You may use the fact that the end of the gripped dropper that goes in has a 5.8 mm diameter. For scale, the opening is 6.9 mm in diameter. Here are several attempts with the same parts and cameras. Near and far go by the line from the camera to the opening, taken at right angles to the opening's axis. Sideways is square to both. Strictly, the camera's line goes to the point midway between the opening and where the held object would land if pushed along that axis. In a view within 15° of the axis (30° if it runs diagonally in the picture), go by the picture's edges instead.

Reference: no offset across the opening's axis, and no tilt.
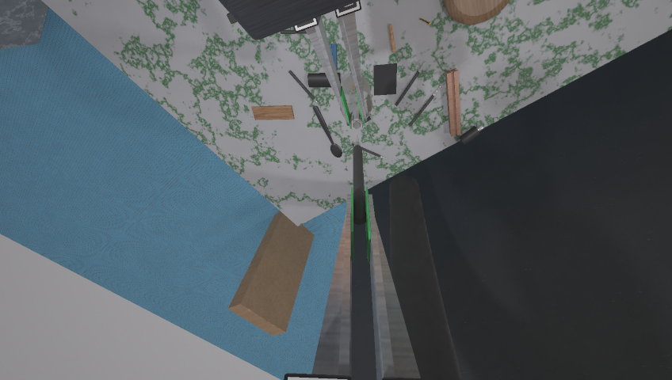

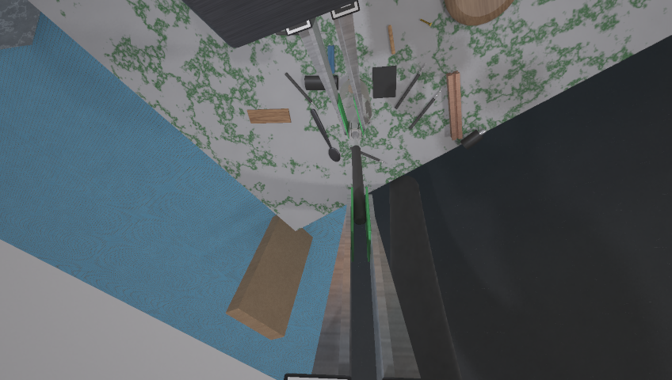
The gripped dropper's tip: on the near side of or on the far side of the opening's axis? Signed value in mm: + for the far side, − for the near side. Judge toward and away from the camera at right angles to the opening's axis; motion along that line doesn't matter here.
0

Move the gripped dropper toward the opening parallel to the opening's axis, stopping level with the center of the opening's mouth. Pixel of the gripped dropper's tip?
[355, 135]

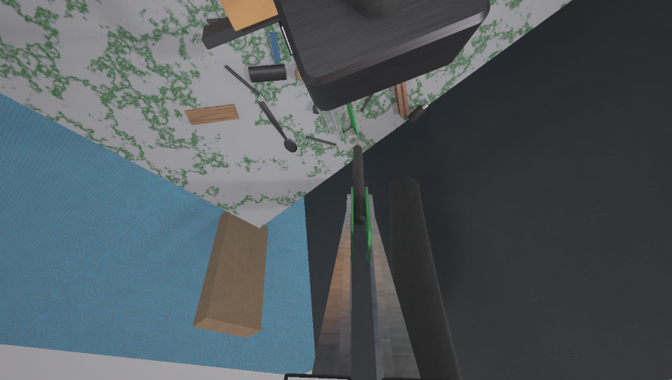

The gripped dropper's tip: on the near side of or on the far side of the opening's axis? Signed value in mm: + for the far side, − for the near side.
-5

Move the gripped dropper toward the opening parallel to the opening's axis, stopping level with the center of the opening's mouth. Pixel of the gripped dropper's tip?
[355, 133]

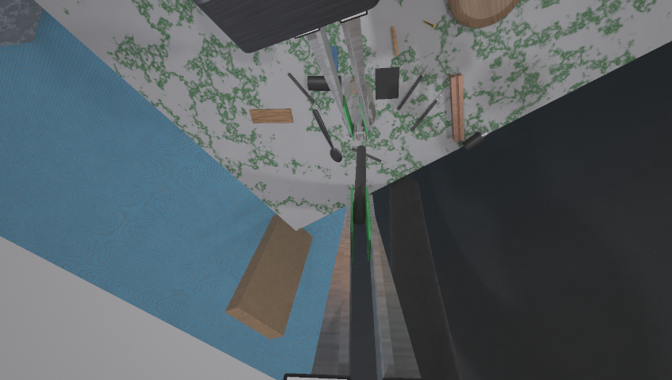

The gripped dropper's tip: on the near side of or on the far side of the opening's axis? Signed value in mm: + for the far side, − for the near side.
-1

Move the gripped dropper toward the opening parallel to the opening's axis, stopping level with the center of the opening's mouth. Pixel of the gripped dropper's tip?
[361, 135]

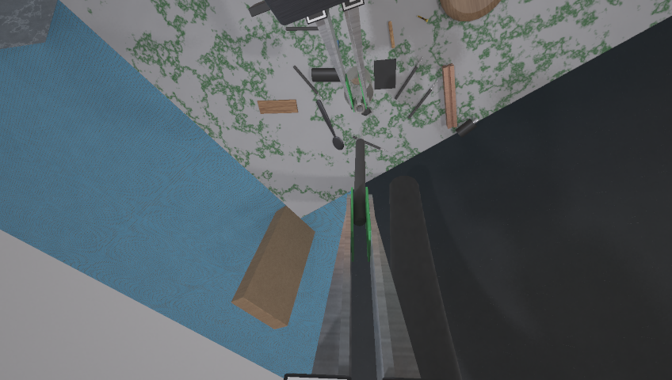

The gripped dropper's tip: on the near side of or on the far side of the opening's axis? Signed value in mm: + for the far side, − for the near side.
-6

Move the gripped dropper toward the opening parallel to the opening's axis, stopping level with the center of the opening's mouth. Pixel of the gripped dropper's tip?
[358, 102]

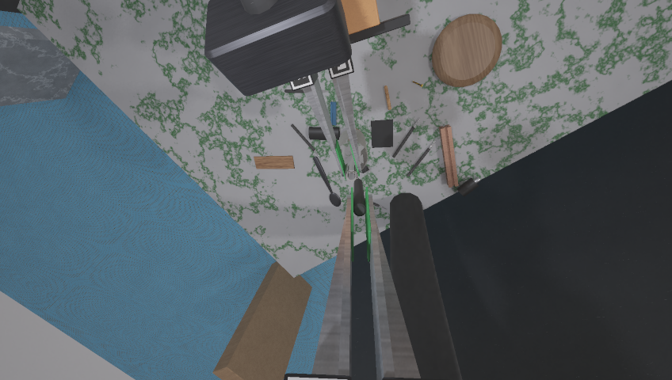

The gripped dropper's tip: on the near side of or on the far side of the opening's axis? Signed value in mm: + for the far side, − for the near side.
+1

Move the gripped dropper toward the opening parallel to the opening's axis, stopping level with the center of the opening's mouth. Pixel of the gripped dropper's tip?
[357, 177]
